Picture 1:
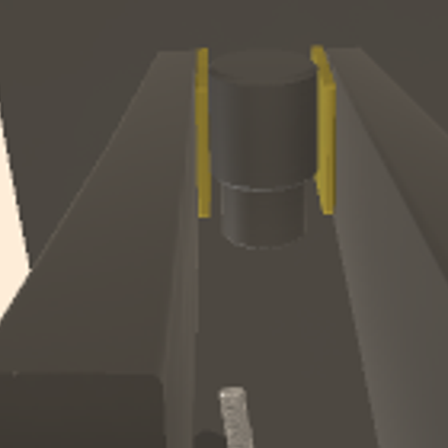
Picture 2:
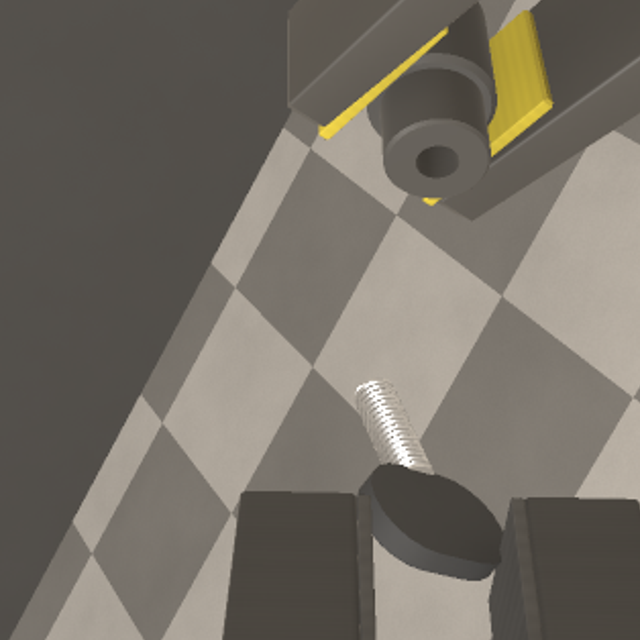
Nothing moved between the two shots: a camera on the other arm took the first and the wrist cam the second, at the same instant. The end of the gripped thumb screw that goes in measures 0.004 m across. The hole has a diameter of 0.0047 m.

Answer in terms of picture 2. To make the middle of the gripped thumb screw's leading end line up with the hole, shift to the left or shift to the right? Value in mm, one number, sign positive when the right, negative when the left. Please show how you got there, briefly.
Leading end at (373, 392), hole at (437, 162)
Gap along the axis ≈ 29.6 mm
Pushed straight in, it lands at (363, 173)
Its miss has a component of 74.2 px to the left
Scale that way ≈ 9.38 px/mm
Offset = 74.2 / 9.38 = 7.9 mm
Final answer: 7.9

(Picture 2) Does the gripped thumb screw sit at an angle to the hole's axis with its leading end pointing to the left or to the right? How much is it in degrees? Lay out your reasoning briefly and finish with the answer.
Leading end at (373, 392)
20 mm back along its center line: (450, 562)
If it were straight, that would be at (381, 587)
The difference has a component of 70.5 px to the right
At about 12.34 px/mm, that's 70.5 / 12.34 = 5.7 mm
Its tail end leans asin(5.7 / 20) = 17° that way, so its leading end points to the left
Final answer: 17 degrees left

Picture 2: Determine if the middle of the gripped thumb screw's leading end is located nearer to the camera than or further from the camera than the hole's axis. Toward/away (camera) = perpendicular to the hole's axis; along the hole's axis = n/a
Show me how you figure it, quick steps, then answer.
Picture 2: leading end at (373, 392), hole at (437, 162)
Picture 1: leading end at (231, 390), hole at (264, 231)
Let g be the gap along the axis, d the offset away from picture 2's camera, and s the offset to the right in picture 2
s ≈ -7.9 mm
In picture 2 it looks 20.5 mm out along the axis: 0.68 g + 0.73 d + 0.03 s = 20.5
In picture 1 it looks 24.3 mm out along the axis: 0.91 g - 0.3 d + 0.29 s = 24.3
Solving: g = 29.5 mm, d = 0.9 mm
Final answer: further

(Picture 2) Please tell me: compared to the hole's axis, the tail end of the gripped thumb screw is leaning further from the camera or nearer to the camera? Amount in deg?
5 degrees nearer
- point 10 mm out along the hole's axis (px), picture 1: (264, 296)
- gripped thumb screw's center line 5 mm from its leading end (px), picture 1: (236, 421)
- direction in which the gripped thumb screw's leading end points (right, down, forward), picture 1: [-0.16, -0.99, 0.04]
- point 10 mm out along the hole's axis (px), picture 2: (444, 228)
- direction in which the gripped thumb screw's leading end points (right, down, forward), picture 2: [-0.27, -0.56, 0.78]
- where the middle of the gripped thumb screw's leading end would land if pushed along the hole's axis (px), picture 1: (227, 214)
